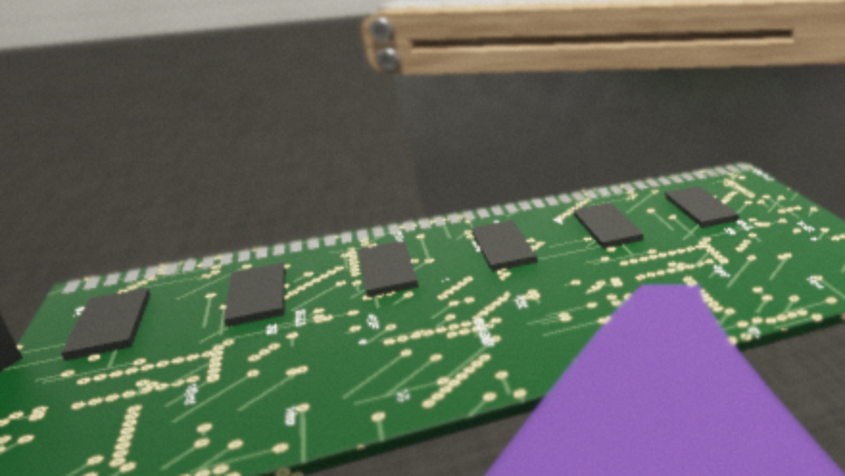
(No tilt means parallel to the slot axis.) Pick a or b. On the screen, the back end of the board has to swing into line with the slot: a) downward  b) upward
a
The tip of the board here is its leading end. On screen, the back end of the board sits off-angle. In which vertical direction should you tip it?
Down
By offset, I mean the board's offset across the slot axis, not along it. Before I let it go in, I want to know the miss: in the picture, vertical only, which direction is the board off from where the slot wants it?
Down
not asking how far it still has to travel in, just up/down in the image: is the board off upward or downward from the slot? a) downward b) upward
a
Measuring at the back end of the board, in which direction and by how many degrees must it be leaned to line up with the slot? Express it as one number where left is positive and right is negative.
+29°
